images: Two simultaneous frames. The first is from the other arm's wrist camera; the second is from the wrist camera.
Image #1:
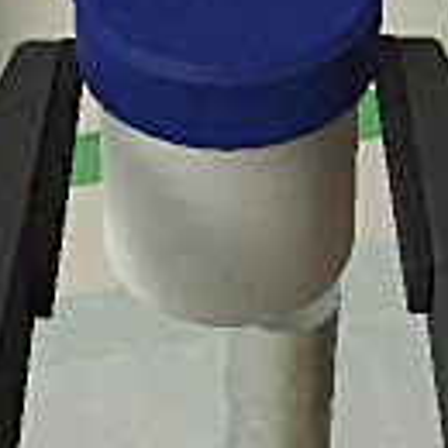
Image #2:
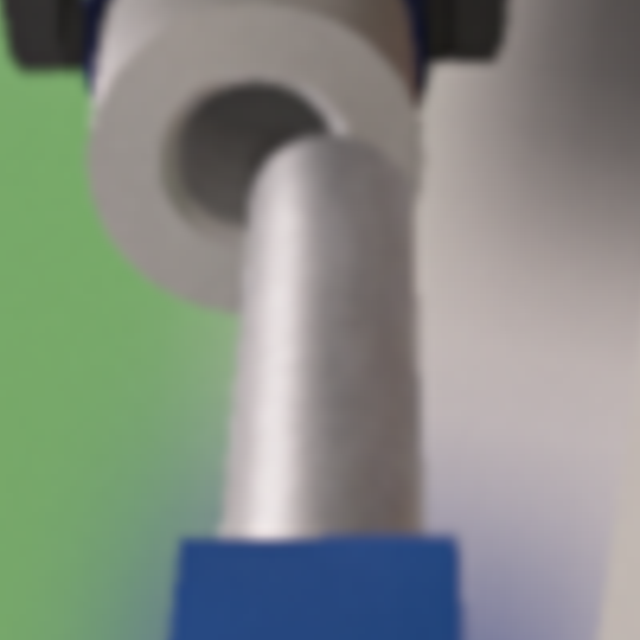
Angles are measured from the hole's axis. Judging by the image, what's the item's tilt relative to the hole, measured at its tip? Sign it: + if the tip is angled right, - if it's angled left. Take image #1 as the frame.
1.7°
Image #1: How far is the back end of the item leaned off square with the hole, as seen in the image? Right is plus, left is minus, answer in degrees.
-1.7°
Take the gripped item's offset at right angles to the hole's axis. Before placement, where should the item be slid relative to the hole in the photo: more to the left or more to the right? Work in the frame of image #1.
It should be slid more to the left.
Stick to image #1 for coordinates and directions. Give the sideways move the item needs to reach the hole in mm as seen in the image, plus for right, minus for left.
-4.5 mm
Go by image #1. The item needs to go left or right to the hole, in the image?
Left
